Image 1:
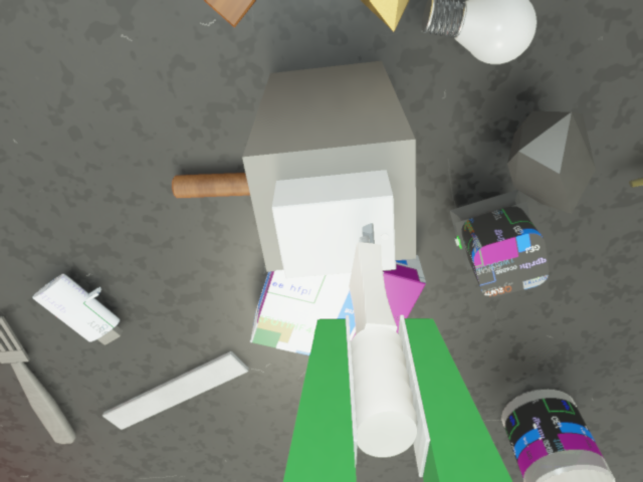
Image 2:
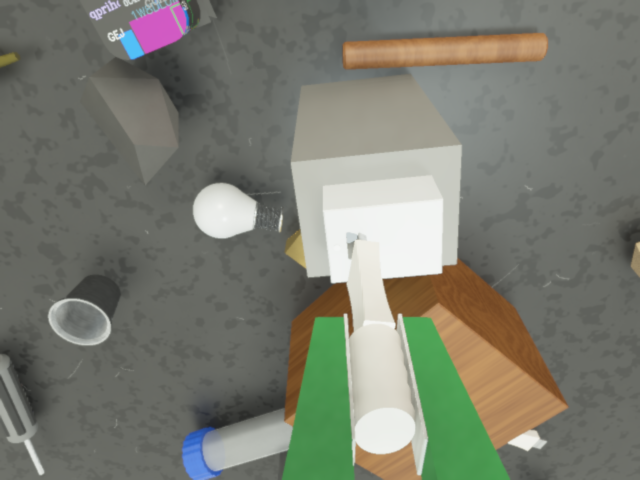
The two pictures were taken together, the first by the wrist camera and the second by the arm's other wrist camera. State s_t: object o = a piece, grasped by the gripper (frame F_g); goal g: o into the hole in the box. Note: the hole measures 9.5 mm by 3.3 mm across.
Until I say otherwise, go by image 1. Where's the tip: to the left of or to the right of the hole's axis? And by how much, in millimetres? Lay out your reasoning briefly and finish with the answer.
Tip at [361, 247], hole at [368, 237]
Gap along the axis ≈ 2.3 mm
Pushed straight in, it lands at [361, 242]
Its miss has a component of 7.8 px left
Scale that way ≈ 3.5 px/mm
Offset = 7.8 / 3.5 = 2.2 mm
Final answer: 2.2 mm left
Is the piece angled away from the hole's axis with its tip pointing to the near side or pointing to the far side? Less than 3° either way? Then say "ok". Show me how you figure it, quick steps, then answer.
If it were straight, the piece would be seen about 34° from end-on
It's seen about 33° from end-on
Its back end leans 34 - 33 = 1° to the near side, so its tip points to the far side
Final answer: ok
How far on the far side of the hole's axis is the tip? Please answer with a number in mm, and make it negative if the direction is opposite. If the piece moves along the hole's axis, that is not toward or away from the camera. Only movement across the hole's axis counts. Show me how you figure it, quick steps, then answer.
Image 1: tip at [361, 247], hole at [368, 237]
Image 2: tip at [360, 244], hole at [352, 245]
Let g be the gap along the axis, d the offset away from image 1's camera, and s the offset to the right in image 1
s ≈ -2.2 mm
In image 1 it looks 2.4 mm out along the axis: 0.55 g + 0.83 d + 0.01 s = 2.4
In image 2 it looks -0.1 mm out along the axis: 0.53 g - 0.85 d + 0.03 s = -0.1
Solving: g = 2.2 mm, d = 1.4 mm
Final answer: 1.4
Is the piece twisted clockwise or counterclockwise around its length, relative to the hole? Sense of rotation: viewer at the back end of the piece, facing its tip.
Clockwise
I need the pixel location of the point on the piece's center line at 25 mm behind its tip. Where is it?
[369, 303]
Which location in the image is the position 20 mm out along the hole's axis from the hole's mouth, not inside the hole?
[375, 280]
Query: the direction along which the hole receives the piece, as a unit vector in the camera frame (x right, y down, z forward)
[0.00, -0.55, 0.84]
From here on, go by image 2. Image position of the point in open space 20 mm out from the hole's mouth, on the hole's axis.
[357, 287]
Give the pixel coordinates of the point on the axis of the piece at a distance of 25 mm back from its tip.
[367, 301]
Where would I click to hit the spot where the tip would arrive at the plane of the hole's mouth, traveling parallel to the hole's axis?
[359, 240]
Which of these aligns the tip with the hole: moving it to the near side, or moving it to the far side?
Far side
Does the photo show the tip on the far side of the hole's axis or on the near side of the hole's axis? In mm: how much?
1.5 mm to the near side
